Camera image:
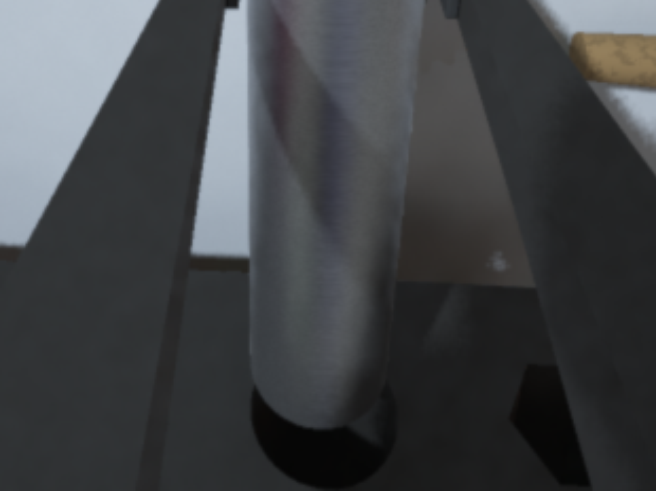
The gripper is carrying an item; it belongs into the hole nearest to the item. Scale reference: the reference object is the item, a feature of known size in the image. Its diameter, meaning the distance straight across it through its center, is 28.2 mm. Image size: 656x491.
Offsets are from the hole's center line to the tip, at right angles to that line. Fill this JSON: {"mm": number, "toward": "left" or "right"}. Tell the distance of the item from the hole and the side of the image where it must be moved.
{"mm": 2.0, "toward": "right"}
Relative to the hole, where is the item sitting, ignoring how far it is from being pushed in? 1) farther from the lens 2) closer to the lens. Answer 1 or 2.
1
